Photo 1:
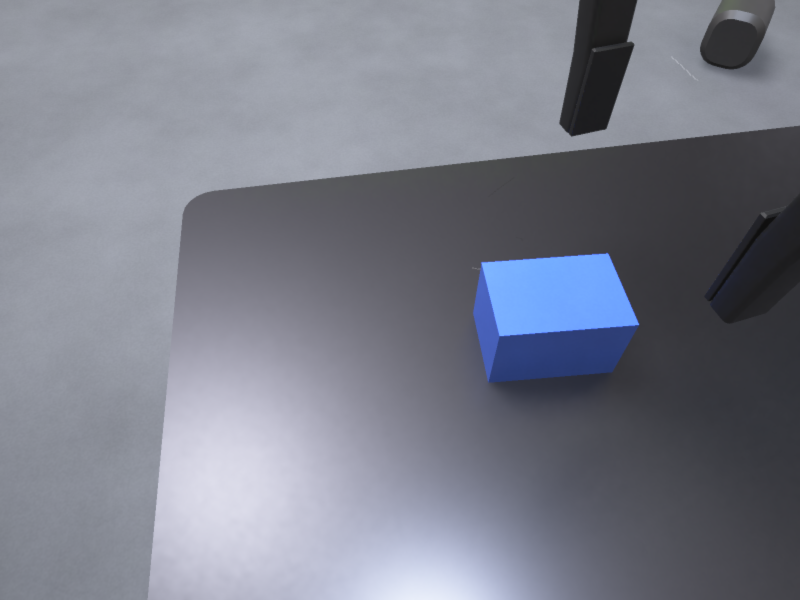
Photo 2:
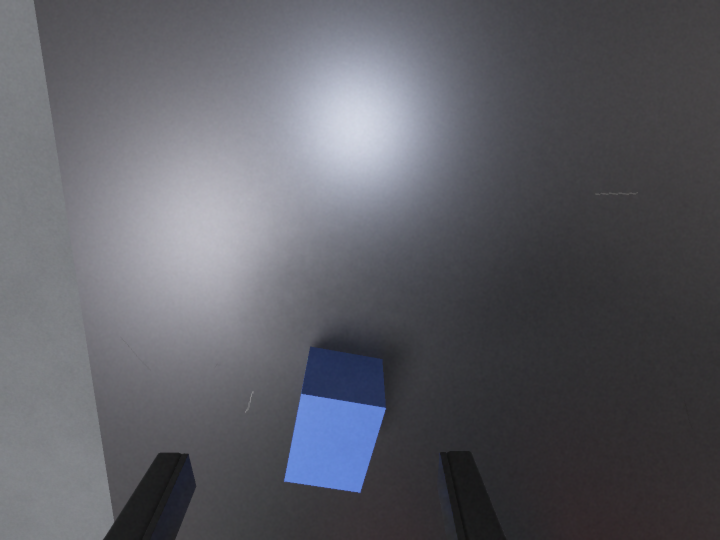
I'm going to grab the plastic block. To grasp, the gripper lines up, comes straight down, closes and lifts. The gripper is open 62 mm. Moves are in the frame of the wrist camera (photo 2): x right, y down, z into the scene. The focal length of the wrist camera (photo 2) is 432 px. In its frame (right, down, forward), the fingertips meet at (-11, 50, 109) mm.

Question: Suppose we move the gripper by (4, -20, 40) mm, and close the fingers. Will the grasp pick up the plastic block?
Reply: No
